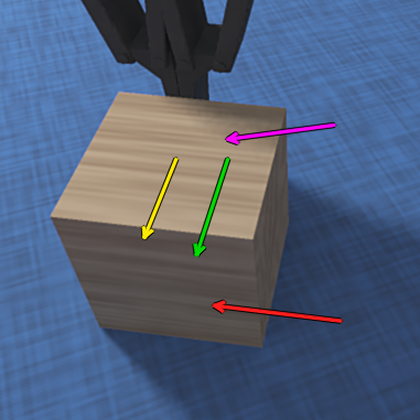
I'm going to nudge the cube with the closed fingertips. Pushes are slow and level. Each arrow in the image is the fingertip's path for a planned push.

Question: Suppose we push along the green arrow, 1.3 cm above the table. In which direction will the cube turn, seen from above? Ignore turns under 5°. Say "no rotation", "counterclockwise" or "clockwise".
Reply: no rotation
